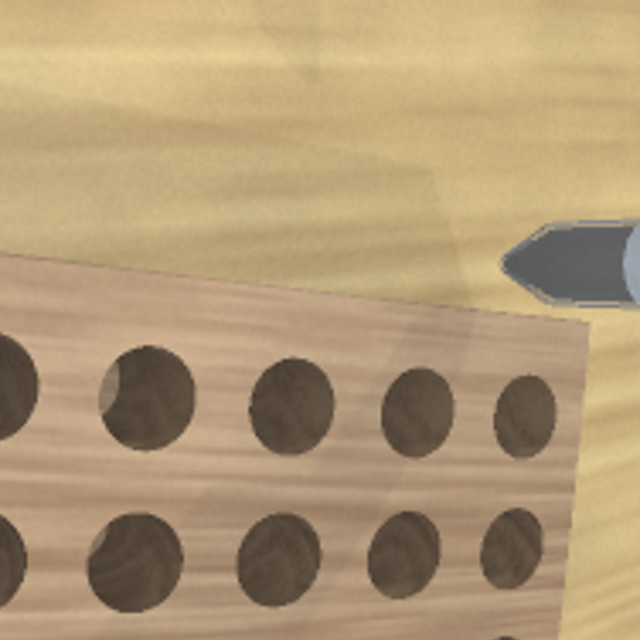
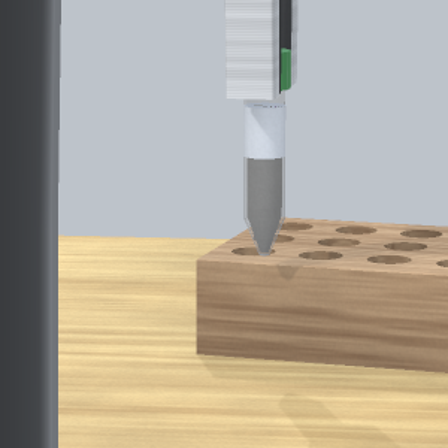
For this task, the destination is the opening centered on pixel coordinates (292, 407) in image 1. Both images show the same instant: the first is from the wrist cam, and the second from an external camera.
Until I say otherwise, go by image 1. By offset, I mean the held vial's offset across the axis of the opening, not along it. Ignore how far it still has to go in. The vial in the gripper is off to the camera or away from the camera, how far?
Away from the camera, 28 mm.
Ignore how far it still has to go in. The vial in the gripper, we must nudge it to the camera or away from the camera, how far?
To the camera, 28 mm.
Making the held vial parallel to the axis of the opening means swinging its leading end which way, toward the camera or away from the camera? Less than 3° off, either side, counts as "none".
none
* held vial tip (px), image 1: [506, 264]
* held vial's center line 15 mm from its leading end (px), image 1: [589, 264]
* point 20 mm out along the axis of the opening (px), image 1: [393, 427]
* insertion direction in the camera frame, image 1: [-0.58, 0.00, 0.81]
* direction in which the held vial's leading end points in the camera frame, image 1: [-0.58, 0.00, 0.81]
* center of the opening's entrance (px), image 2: [389, 259]
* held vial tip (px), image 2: [264, 254]
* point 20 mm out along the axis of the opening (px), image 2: [390, 182]
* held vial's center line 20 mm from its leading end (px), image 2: [264, 176]
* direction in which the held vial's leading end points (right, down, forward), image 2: [0.00, 0.96, 0.27]
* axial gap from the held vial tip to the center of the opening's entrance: 3 mm
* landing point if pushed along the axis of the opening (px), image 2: [264, 268]
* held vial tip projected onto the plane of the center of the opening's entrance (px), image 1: [489, 264]
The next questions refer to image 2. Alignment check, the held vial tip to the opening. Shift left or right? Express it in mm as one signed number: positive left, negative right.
-32
